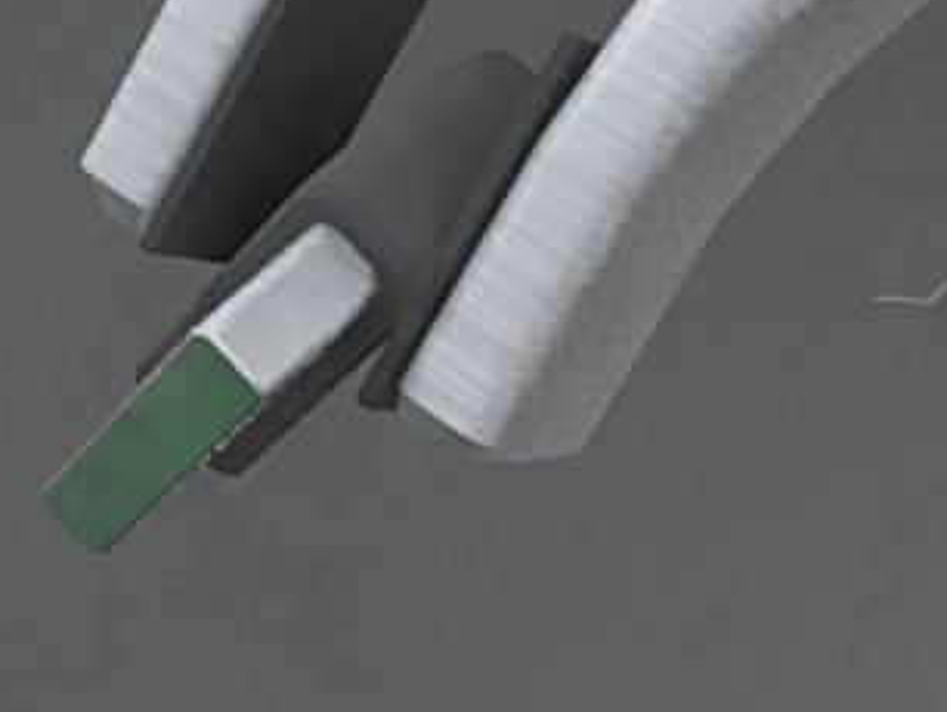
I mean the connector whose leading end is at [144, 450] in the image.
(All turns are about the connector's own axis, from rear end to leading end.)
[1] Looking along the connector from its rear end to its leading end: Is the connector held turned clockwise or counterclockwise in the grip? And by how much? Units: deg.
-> counterclockwise, 27 degrees
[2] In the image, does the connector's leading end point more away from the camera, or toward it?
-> toward
